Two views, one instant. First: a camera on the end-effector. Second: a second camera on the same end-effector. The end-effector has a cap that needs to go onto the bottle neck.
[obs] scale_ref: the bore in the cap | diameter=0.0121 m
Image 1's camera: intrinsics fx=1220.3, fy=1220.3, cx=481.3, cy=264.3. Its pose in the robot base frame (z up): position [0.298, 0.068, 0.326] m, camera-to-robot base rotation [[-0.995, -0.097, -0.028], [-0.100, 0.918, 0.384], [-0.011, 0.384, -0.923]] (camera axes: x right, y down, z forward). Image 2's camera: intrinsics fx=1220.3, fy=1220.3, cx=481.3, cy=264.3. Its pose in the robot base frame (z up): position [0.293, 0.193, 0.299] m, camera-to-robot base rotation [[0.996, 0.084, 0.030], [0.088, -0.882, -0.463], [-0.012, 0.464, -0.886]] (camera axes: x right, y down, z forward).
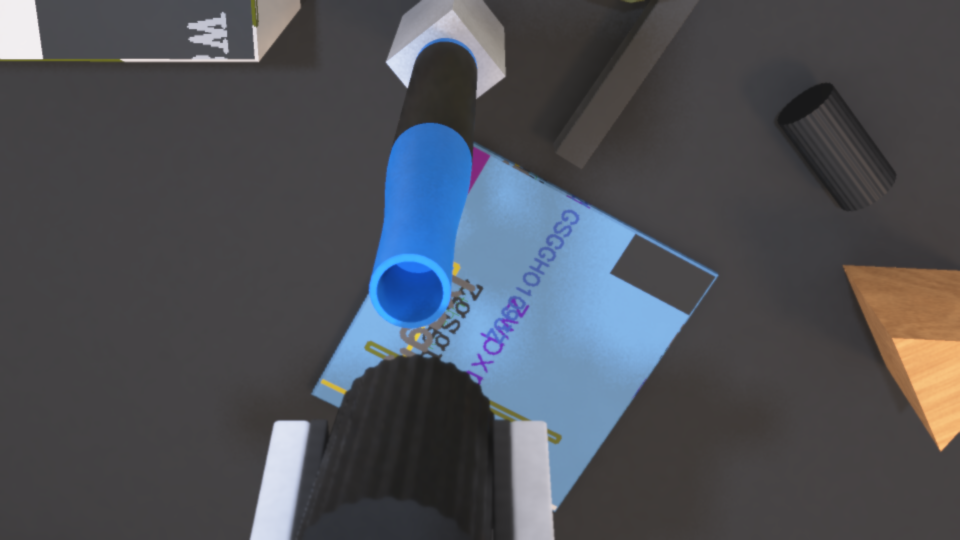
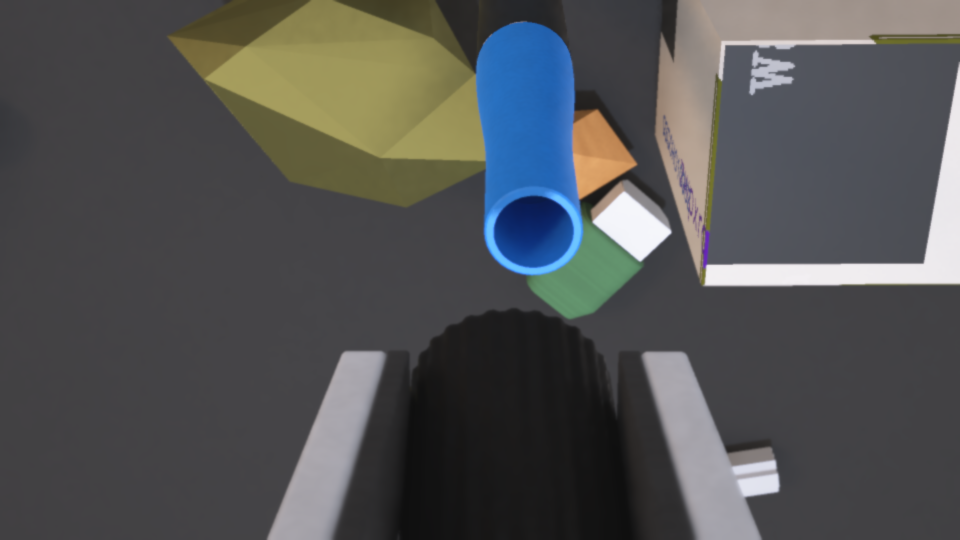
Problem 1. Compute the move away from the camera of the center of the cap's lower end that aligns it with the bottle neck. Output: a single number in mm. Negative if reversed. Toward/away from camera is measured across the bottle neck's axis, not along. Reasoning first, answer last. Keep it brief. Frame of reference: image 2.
Image 2: leading end at (510, 390), bottle neck at (533, 232)
Image 1: leading end at (416, 428), bottle neck at (409, 292)
Let g be the gap along the axis, d the offset away from image 2's camera, and s the offset to the right in image 2
s ≈ -2.8 mm
In image 2 it looks 13.4 mm out along the axis: 0.44 g + 0.9 d + 0.02 s = 13.4
In image 1 it looks 14.4 mm out along the axis: 0.41 g - 0.89 d + 0.19 s = 14.4
Solving: g = 33.4 mm, d = -1.4 mm
Answer: 1.4

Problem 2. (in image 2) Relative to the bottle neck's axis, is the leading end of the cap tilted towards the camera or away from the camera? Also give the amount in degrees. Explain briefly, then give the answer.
If it were straight, the cap would be seen about 34° from end-on
It's seen about 39° from end-on
Its rear end leans 39 - 34 = 5° away from the camera, so its leading end points towards the camera
Answer: 5 degrees towards
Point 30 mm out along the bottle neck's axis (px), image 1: (392, 402)
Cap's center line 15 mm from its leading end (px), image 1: (404, 495)
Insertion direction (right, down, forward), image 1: [0.01, -0.38, 0.92]
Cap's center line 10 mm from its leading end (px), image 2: (513, 470)
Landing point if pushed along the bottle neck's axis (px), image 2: (507, 221)
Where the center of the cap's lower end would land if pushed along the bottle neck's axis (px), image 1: (431, 301)
